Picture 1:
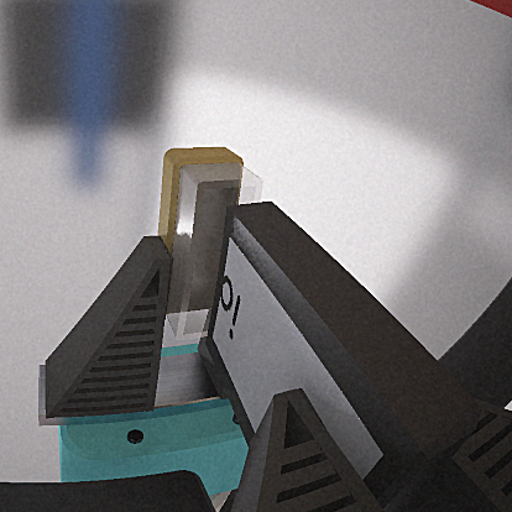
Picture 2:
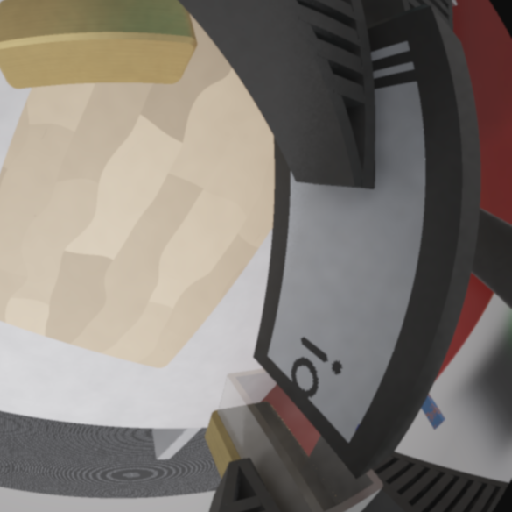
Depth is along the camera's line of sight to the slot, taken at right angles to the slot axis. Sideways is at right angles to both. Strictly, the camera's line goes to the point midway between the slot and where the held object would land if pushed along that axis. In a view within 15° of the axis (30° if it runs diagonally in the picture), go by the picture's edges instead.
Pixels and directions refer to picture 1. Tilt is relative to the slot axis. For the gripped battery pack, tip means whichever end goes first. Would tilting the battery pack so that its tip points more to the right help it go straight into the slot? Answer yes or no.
no
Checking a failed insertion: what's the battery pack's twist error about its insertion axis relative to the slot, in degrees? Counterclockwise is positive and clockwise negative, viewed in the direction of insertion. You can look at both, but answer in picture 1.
2°
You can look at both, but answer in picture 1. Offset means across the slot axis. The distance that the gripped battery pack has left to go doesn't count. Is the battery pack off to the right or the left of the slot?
It's off to the right.
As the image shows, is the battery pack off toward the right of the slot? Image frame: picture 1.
Yes
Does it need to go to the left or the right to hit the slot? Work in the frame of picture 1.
left
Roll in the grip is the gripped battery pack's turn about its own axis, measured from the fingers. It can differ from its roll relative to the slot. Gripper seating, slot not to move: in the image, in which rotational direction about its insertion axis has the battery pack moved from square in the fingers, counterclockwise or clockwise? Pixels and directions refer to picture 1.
Counterclockwise
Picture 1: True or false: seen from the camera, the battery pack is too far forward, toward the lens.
False
